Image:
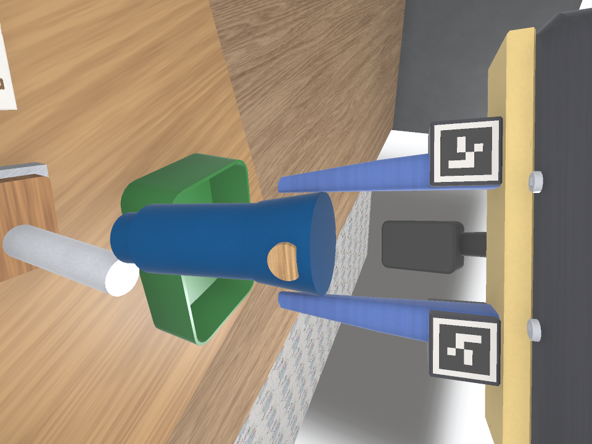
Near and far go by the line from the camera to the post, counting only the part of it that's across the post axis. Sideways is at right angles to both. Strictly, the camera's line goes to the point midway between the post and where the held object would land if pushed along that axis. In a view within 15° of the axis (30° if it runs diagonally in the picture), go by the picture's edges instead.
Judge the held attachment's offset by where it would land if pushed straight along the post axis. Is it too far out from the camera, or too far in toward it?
Too far in toward the camera, 7 mm.
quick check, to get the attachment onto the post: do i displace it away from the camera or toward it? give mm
away from the camera, 7 mm
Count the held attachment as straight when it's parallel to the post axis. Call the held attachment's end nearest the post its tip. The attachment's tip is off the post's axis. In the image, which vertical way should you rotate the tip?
Up
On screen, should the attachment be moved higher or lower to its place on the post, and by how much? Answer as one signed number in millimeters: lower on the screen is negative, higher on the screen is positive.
-15 mm
